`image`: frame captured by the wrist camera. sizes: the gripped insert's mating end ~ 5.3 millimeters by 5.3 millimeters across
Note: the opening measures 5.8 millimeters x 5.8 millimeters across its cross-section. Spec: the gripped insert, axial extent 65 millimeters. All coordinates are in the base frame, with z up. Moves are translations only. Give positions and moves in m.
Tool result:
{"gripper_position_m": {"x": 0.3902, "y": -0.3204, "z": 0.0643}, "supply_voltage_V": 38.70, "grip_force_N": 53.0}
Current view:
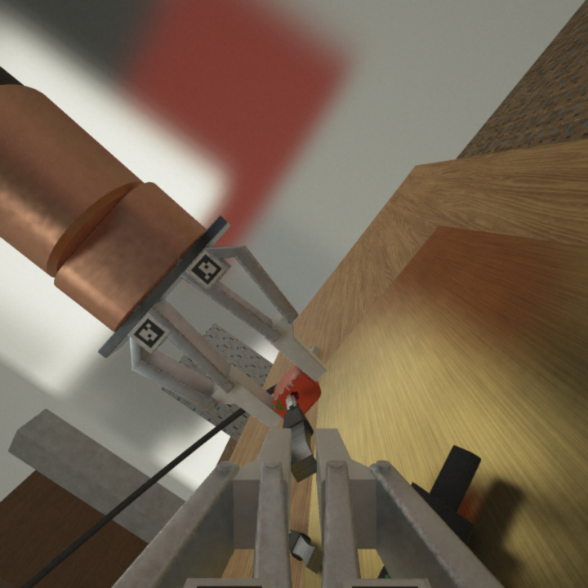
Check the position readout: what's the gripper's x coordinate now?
0.3902 m
